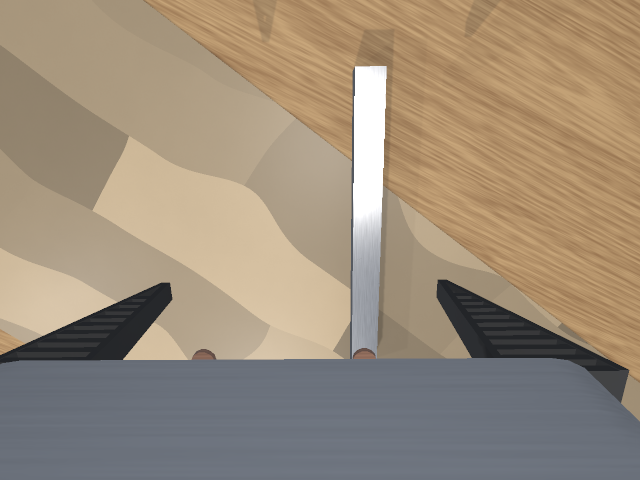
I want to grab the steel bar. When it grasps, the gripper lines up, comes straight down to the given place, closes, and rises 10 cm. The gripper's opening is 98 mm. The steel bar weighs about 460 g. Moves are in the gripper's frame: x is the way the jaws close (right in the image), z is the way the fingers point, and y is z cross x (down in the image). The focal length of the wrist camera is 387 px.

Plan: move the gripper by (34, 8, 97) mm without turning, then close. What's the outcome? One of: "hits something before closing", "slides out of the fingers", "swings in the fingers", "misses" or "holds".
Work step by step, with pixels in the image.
Open fingertips: (288, 235) and (448, 233)
Their height above the table: 7 mm
Way in: clear.
The fingers overlap it by 13 mm from their tips.
Width at the pads: 15 mm
Once gripped, the pads press on it head-on.
Weight: about 460 g
Center of mass: (365, 235), 0 mm horizontally from the middle of where it's gripped
The pads can hold that.
Answer: holds

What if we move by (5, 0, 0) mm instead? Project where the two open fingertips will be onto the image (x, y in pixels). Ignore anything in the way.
(185, 290) and (451, 287)

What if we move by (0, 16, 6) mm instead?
(183, 322) and (431, 320)

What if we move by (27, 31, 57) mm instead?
(270, 298) and (454, 296)
